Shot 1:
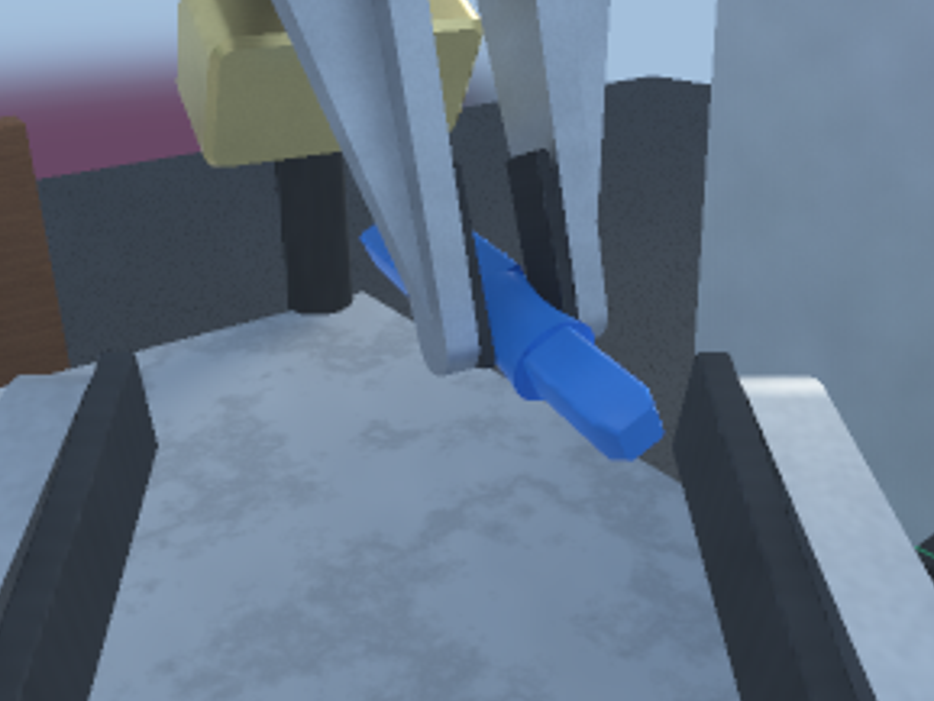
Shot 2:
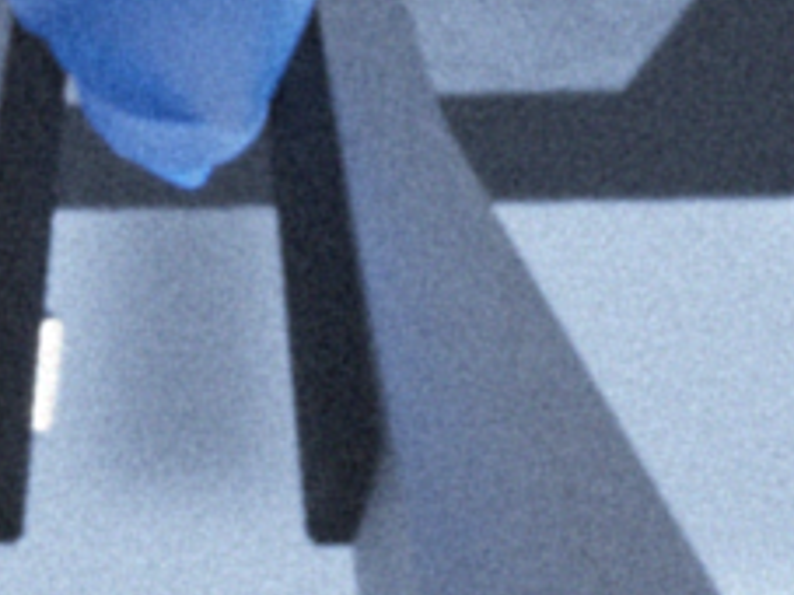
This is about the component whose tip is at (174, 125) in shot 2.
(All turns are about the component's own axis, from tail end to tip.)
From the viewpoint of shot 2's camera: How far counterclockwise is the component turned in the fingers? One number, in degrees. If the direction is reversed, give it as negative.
-27
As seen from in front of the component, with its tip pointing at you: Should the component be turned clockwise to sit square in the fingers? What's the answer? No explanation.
yes
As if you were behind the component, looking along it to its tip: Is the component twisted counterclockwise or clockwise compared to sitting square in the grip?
clockwise
